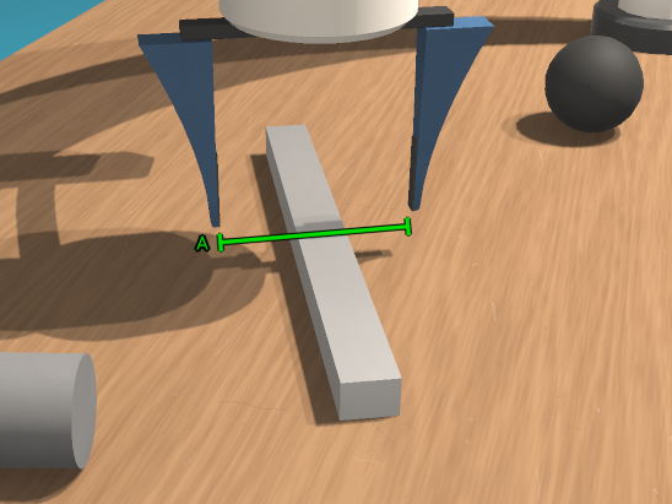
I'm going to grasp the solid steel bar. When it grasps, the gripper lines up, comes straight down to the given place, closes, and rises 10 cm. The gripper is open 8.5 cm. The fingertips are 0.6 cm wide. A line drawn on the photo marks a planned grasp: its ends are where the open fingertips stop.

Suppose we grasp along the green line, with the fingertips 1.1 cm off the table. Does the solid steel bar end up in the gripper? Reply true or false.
true
